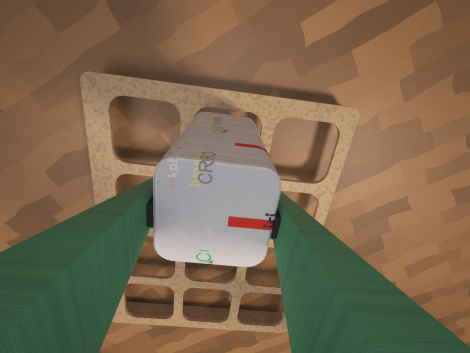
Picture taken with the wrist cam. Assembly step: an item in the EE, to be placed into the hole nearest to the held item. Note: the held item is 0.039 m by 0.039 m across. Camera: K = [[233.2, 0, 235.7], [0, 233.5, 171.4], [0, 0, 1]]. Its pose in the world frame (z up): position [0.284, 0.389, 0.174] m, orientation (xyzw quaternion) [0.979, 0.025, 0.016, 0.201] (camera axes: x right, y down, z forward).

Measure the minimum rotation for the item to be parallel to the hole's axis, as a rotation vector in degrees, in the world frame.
[0, 0, 0]
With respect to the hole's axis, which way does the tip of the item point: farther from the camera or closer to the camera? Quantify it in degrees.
0.0°
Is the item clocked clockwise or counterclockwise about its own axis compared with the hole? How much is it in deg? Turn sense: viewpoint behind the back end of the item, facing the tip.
0.0°
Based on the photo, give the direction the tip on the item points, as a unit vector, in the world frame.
[0.00, 0.00, -1.00]
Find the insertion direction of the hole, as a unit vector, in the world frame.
[0.00, 0.00, -1.00]
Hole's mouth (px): [225, 143]
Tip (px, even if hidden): [222, 144]
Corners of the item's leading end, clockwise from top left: [196, 111], [255, 119], [246, 173], [192, 167]
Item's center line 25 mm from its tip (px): [221, 157]
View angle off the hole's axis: 16.4°
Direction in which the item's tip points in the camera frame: [-0.02, -0.39, 0.92]
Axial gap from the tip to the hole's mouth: 6 mm
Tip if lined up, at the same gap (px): [225, 146]
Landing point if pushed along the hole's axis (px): [223, 141]
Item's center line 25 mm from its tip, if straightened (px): [221, 157]
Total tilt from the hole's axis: 0.0°
